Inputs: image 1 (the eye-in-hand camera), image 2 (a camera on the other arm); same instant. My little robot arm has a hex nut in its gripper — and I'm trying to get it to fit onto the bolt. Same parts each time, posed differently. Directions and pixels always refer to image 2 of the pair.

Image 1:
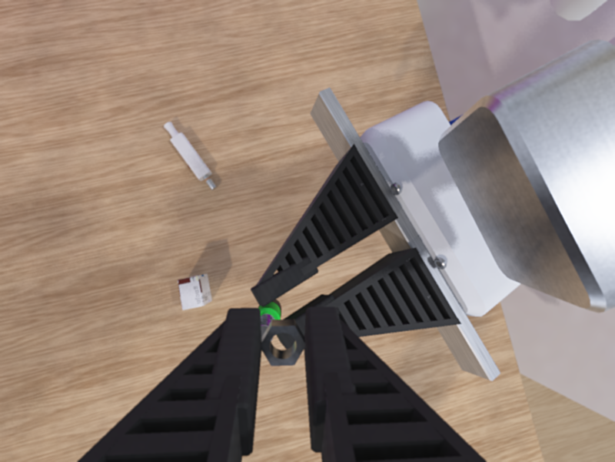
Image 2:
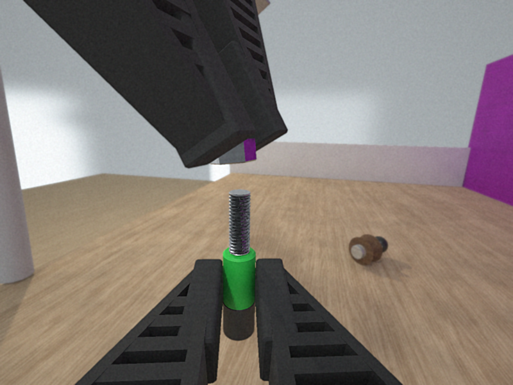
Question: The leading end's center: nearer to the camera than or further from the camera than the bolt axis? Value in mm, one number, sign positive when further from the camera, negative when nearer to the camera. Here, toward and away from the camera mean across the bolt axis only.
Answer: -5.6

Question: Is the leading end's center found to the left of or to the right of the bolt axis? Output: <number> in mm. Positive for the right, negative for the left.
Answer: -1.6

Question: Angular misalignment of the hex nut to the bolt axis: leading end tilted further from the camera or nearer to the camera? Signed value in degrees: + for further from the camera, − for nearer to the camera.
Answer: -4

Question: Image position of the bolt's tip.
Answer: (239, 191)

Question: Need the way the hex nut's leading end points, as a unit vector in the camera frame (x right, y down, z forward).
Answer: [0.08, 0.98, 0.20]

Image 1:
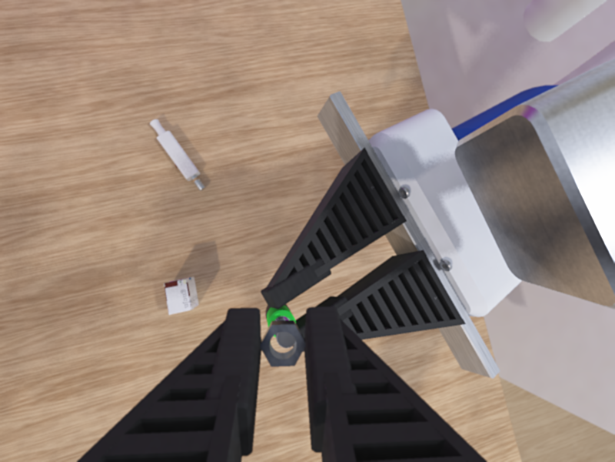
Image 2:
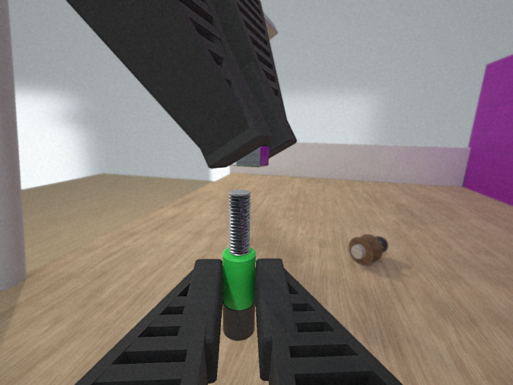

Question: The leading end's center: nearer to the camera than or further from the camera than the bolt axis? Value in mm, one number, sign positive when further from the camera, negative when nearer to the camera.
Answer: 0.8

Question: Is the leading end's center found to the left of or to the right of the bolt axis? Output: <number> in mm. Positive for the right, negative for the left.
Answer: 1.9

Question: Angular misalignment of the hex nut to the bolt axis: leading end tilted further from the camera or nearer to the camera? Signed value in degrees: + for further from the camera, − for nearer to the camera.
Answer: -4

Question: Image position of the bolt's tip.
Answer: (239, 191)

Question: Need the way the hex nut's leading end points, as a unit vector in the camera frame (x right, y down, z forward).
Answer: [-0.05, 0.98, 0.18]

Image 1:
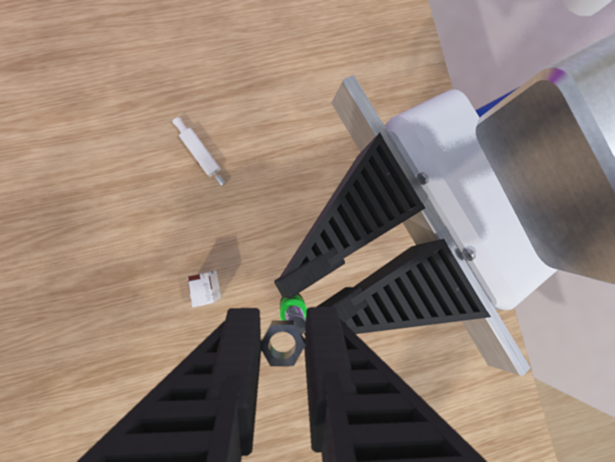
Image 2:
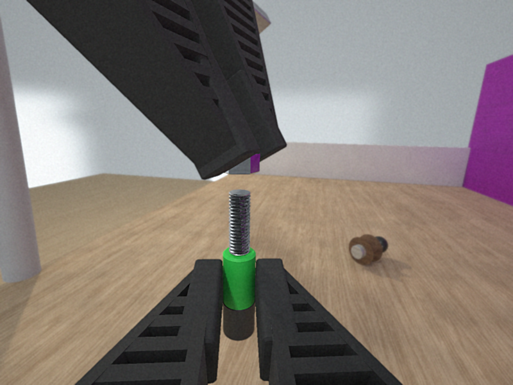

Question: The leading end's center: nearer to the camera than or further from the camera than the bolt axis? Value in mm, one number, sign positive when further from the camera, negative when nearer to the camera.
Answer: 4.1

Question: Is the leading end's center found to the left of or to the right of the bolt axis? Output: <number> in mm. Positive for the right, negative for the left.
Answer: -0.1

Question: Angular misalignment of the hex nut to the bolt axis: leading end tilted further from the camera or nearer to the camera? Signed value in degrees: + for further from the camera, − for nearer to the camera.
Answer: -3

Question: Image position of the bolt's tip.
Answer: (239, 191)

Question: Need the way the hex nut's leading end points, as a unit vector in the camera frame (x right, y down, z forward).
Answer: [-0.01, 0.98, 0.21]

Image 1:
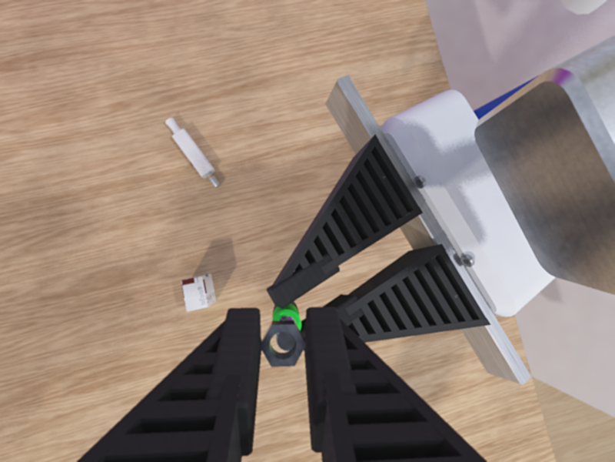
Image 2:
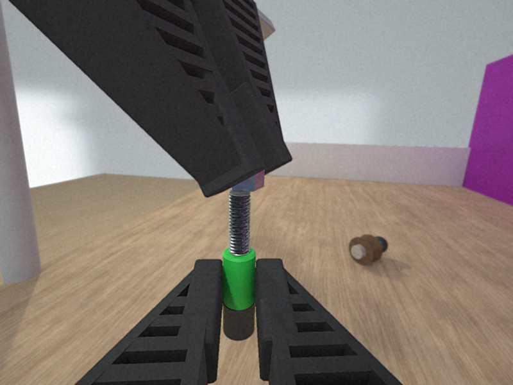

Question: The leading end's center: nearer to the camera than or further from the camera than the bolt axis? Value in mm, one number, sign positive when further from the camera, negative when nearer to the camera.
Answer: 0.8

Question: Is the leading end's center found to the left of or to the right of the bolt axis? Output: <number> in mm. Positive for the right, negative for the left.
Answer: 0.9

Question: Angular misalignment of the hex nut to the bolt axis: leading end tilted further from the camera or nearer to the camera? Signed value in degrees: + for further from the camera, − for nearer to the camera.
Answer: 0

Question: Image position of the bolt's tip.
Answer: (239, 191)

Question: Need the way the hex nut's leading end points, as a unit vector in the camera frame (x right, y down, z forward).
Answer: [-0.03, 0.97, 0.25]
